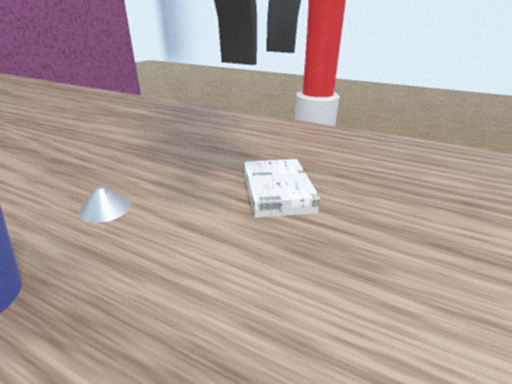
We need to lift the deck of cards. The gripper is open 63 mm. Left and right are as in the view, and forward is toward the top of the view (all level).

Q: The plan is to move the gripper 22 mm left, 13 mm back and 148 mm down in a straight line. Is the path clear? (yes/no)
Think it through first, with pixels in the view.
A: Path of the gripper's tip: (262, 57) to (235, 233)
Height above the table: 144 mm to -3 mm
After 129 mm, a finger hits the deck of cards at (264, 199).
Answer: no
